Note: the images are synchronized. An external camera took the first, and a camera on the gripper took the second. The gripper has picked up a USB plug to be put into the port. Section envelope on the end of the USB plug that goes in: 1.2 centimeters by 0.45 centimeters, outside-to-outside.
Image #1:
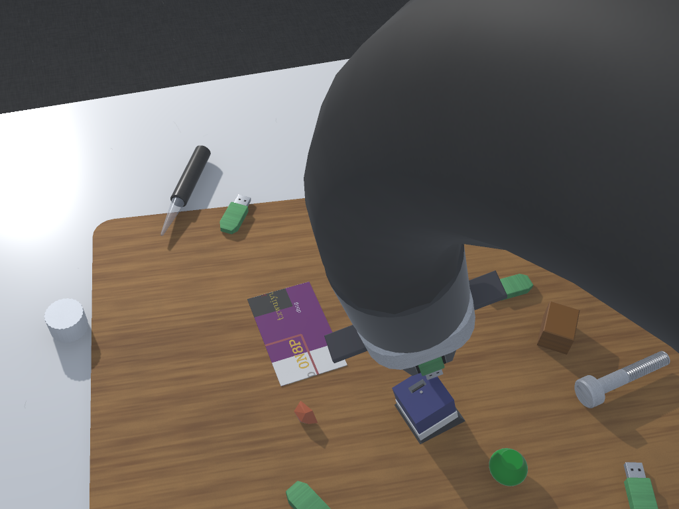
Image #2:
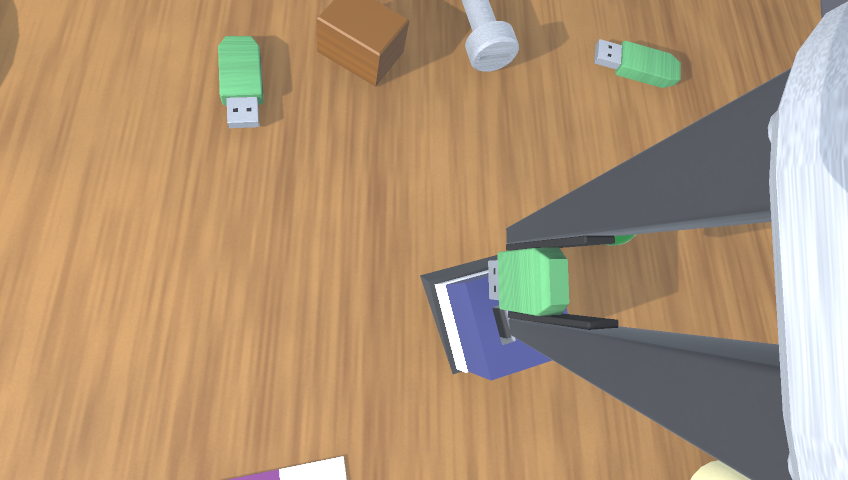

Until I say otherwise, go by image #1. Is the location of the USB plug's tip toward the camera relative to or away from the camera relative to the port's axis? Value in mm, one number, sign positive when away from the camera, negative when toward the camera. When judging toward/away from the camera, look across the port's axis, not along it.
4.7
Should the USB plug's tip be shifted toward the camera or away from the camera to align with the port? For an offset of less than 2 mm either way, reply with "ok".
Toward
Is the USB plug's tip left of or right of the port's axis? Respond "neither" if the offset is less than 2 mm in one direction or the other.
Right
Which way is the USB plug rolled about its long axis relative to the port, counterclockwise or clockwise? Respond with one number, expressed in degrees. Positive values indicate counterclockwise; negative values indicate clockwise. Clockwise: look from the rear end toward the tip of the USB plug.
-13
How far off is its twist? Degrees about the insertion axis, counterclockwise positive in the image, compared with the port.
-13
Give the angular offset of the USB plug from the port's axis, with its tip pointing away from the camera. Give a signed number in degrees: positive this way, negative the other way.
-1
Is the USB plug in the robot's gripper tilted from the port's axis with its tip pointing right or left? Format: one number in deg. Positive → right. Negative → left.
3
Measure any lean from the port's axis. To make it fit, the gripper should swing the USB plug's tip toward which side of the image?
Left
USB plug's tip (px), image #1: (434, 374)
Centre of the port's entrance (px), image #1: (417, 386)
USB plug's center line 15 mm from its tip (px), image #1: (431, 366)
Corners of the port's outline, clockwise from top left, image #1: (407, 388), (422, 378), (426, 384), (411, 393)
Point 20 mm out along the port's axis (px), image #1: (414, 375)
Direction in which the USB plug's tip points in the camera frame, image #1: [0.24, 0.52, 0.82]
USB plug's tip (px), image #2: (495, 279)
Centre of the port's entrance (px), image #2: (503, 324)
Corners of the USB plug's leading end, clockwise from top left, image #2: (487, 260), (501, 260), (502, 298), (488, 299)
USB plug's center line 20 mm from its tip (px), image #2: (520, 280)
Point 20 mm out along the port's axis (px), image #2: (531, 327)
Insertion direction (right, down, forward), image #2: [-0.24, 0.11, 0.96]
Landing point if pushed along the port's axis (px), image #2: (492, 279)
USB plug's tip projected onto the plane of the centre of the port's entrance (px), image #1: (434, 375)
